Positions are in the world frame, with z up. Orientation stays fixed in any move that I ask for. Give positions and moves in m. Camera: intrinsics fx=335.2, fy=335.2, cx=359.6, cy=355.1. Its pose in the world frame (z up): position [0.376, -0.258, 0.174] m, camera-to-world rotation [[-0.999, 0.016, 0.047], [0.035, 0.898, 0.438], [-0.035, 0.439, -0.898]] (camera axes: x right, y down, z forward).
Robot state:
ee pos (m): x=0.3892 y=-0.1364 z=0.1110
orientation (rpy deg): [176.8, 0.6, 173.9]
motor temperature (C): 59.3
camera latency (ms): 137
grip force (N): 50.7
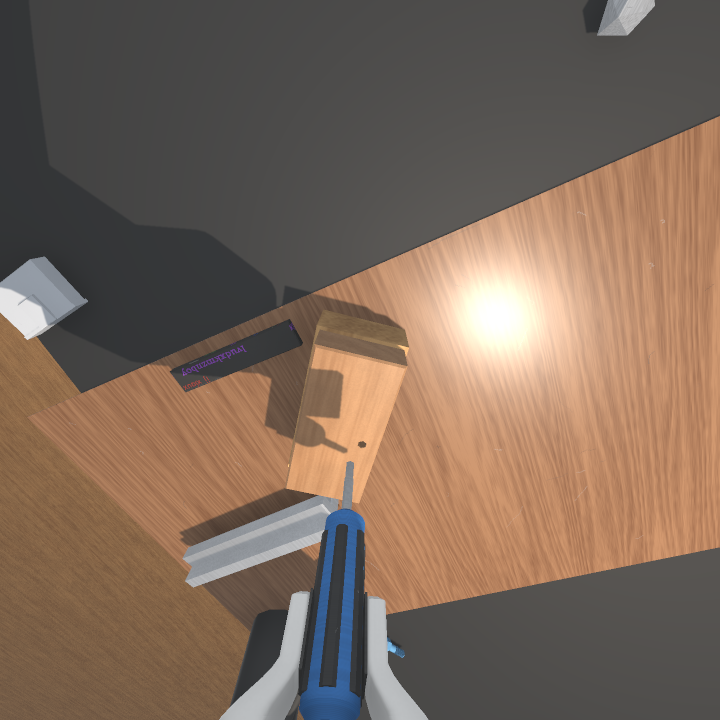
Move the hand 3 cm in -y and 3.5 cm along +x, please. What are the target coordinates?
x=0.4242 y=-0.1664 z=0.1110

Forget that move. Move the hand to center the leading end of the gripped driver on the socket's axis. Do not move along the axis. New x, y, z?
x=0.3835 y=-0.1422 z=0.1110

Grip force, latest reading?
50.7 N
